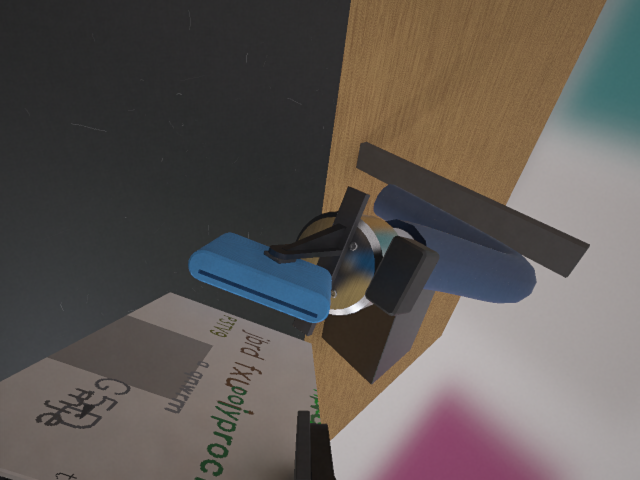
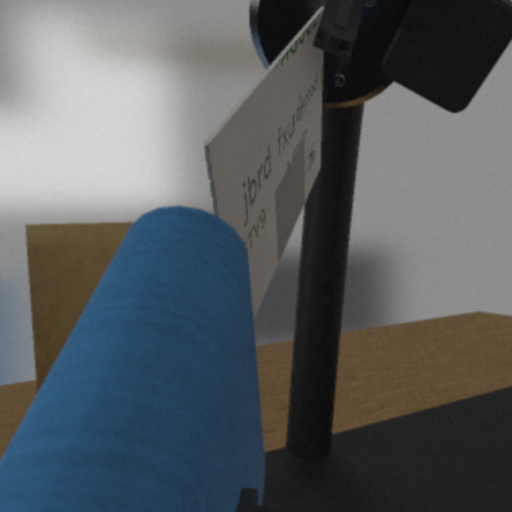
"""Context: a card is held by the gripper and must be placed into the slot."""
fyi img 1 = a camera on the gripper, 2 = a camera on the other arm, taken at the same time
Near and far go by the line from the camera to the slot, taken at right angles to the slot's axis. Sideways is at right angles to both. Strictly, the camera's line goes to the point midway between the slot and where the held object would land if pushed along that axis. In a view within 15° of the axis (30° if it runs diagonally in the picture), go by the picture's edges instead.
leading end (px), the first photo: (241, 319)
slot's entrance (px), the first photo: (258, 293)
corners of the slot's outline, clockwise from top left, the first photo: (200, 269), (317, 314), (315, 317), (198, 273)
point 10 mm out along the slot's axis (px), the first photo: (252, 302)
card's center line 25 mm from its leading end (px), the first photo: (228, 342)
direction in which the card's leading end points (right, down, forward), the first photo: [-0.06, -0.04, 1.00]
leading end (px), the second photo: (224, 269)
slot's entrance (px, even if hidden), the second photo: (195, 375)
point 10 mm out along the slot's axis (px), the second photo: (208, 327)
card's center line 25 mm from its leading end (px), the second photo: (263, 198)
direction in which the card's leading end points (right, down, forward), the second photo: [-0.20, 0.64, -0.74]
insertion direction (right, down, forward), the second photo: [0.01, 0.63, -0.78]
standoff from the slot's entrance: 25.5 mm
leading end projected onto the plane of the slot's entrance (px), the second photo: (195, 377)
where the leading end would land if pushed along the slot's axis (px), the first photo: (257, 293)
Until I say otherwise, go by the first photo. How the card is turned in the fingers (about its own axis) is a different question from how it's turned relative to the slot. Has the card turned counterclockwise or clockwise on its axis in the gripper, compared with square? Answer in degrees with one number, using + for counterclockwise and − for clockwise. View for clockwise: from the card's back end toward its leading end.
-18
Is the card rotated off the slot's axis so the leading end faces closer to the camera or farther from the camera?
farther
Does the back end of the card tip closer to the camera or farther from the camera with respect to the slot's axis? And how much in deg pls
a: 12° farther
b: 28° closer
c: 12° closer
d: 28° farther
c
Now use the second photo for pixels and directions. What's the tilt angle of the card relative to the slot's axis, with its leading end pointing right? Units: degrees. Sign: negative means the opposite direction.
-11
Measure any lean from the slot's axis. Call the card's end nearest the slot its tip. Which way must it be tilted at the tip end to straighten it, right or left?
right
